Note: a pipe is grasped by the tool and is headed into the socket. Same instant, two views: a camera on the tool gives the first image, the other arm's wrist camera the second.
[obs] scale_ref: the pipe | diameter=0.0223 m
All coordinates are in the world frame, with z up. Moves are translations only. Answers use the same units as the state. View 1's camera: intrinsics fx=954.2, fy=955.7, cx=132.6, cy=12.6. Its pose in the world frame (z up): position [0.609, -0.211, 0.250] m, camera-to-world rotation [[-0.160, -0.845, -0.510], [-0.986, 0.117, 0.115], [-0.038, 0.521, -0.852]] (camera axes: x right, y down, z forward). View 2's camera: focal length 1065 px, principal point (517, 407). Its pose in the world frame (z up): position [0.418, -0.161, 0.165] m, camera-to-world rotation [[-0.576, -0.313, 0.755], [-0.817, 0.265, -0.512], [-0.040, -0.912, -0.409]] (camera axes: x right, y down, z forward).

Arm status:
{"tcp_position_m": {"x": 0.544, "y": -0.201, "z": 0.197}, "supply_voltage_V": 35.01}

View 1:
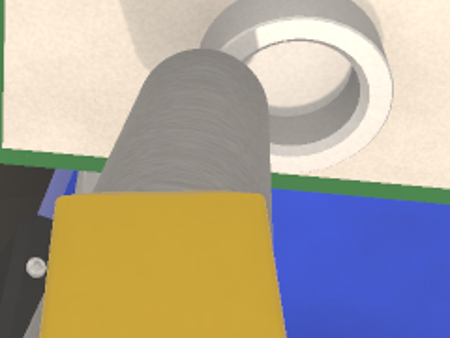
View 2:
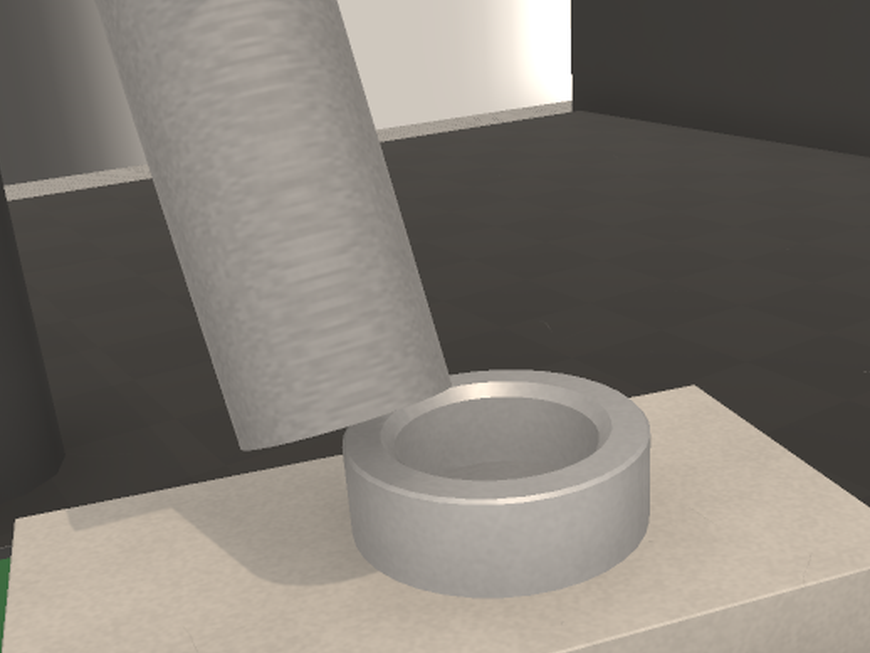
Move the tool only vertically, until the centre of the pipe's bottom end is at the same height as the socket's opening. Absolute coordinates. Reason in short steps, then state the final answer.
Now at {"x": 0.544, "y": -0.201, "z": 0.197}
Move by {"x": 0.000, "y": 0.000, "z": -0.005}
x: 0.544 + 0.000 = 0.544
y: -0.201 + 0.000 = -0.201
z: 0.197 - 0.005 = 0.192
Answer: {"x": 0.544, "y": -0.201, "z": 0.192}

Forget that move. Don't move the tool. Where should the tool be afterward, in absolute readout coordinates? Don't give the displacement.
{"x": 0.544, "y": -0.201, "z": 0.197}
